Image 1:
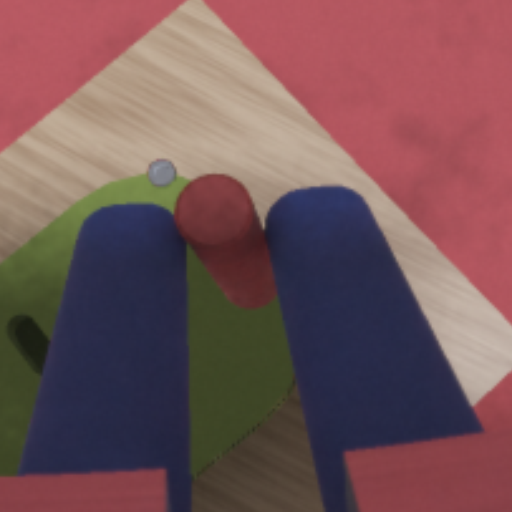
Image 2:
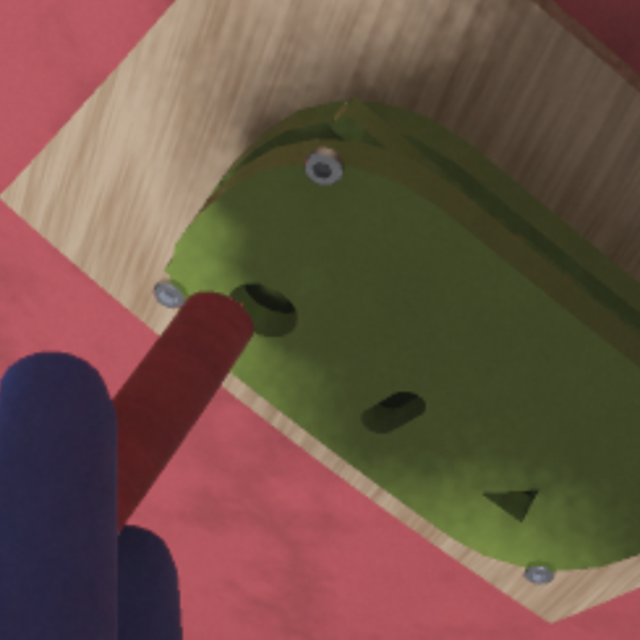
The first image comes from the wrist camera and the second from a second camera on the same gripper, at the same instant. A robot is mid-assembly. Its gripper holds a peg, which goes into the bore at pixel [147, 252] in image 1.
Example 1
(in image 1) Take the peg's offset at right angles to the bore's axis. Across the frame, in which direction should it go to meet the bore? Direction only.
left

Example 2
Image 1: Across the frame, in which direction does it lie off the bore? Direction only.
right

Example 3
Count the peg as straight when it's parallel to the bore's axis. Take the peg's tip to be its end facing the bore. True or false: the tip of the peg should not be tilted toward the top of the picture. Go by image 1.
False

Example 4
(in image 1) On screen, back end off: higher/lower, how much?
Higher, 2°

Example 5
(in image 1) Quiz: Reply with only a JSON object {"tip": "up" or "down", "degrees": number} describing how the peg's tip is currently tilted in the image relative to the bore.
{"tip": "down", "degrees": 2}

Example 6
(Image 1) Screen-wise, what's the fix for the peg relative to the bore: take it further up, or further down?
Take it further up on the screen.

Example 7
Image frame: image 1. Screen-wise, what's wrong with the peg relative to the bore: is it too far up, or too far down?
It's too far down on the screen.
